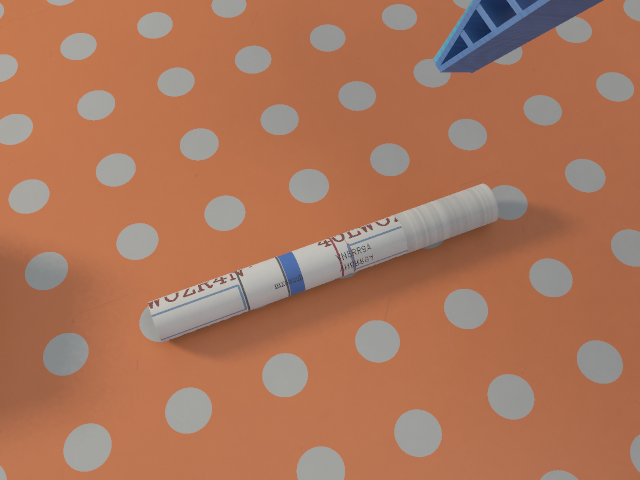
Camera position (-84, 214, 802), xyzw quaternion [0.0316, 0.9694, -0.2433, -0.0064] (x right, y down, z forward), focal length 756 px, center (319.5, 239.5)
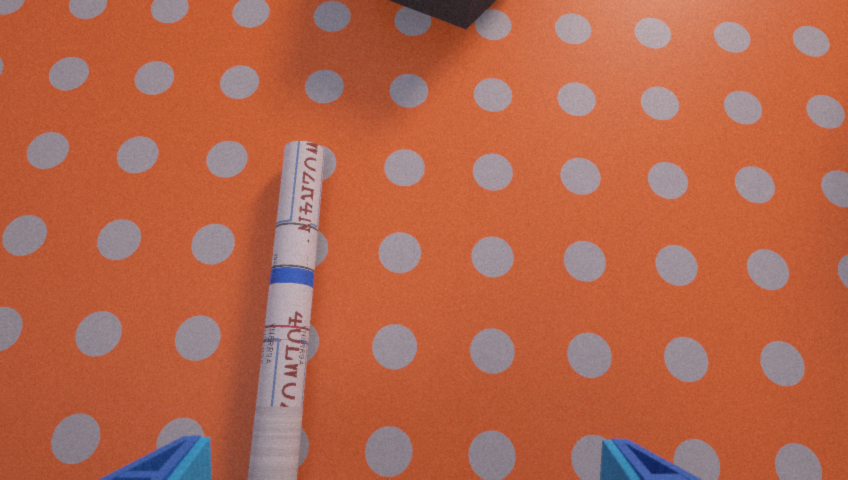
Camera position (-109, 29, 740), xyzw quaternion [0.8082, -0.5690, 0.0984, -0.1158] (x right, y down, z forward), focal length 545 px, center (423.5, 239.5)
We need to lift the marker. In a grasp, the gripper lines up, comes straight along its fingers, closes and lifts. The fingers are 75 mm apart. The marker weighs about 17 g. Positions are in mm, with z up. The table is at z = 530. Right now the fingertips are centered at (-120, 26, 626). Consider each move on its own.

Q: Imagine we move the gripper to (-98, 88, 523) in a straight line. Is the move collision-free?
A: No.

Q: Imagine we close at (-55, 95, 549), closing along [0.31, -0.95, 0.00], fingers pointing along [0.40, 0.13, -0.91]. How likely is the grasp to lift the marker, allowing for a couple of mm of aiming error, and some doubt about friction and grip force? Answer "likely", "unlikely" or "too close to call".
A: unlikely

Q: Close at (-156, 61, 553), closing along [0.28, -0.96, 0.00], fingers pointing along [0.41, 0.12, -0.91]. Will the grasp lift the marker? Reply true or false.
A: false

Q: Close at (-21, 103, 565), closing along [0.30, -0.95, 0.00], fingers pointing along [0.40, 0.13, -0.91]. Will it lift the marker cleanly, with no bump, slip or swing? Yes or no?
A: No

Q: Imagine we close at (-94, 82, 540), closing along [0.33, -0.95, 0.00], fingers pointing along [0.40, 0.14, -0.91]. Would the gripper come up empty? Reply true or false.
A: false

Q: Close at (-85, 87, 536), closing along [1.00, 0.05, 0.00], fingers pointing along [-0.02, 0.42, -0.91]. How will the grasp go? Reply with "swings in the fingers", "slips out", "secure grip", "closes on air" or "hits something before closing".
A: hits something before closing

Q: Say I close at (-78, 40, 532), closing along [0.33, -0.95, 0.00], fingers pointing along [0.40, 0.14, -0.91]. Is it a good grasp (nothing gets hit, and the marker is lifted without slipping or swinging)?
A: No.

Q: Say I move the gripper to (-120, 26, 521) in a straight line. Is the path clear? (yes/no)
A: no
